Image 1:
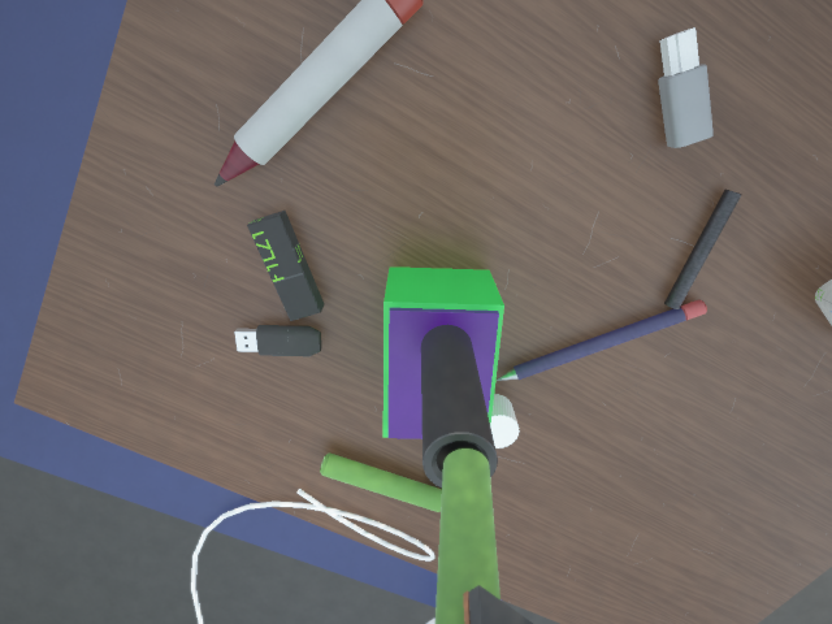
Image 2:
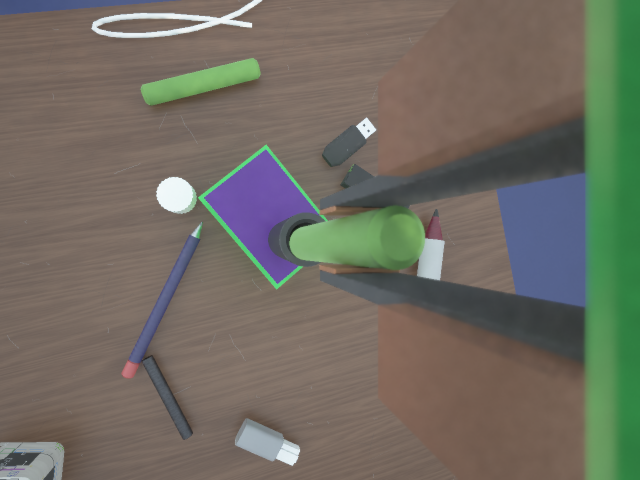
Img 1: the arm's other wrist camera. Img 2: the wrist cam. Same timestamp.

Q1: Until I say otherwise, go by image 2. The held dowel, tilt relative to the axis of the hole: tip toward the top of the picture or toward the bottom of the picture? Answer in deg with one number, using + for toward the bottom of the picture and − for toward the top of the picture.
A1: 1

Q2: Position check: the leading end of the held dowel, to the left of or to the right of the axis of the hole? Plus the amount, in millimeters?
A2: Left, 1 mm

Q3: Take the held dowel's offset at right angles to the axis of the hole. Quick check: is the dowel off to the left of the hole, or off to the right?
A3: It's off to the left.

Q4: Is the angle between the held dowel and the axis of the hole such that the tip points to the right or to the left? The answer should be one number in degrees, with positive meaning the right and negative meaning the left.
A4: -5

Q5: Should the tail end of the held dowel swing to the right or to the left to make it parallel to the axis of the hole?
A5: Left

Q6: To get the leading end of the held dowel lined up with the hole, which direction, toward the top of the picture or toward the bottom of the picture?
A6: Up

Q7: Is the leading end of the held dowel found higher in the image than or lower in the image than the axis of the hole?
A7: Lower
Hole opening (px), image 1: (460, 463)
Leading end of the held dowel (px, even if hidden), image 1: (466, 463)
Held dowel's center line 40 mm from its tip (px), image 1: (467, 579)
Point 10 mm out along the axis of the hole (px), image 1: (463, 487)
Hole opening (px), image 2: (306, 239)
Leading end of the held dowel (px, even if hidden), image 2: (304, 243)
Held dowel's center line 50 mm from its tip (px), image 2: (348, 240)
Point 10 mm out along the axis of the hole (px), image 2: (310, 239)
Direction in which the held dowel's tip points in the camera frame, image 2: [-0.29, 0.02, 0.96]
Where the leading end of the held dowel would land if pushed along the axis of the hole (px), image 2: (304, 243)
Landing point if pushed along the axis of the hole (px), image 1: (466, 461)

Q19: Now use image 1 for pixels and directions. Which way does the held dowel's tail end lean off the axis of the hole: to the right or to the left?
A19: Left

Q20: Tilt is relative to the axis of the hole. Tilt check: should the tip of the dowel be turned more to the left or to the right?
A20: left
